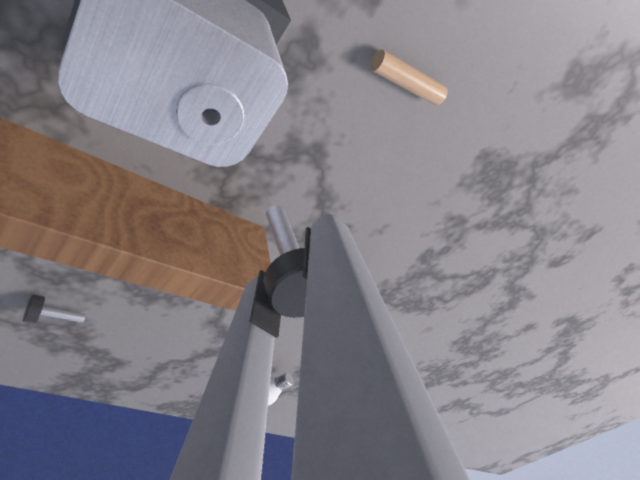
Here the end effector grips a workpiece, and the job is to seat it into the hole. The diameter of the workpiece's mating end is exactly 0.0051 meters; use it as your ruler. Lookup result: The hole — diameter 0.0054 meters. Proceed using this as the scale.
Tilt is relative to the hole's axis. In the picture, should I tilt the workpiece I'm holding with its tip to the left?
No
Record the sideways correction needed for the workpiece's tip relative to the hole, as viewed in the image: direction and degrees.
Right, 5°
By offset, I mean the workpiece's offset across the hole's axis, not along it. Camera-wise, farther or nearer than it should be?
Farther
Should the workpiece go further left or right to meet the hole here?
left
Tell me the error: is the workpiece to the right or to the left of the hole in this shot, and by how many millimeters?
To the right, 13.3 millimeters
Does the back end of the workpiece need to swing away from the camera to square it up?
Yes
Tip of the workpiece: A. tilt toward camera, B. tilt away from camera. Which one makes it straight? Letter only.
A
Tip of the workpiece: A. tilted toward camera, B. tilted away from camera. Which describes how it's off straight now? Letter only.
B
